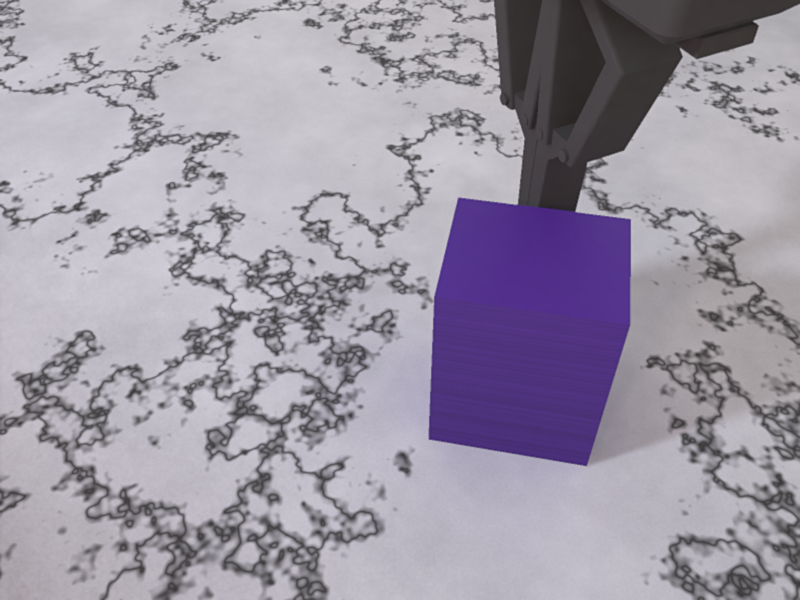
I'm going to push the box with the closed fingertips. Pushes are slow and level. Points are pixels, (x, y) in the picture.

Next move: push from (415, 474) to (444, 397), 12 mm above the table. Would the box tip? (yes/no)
no
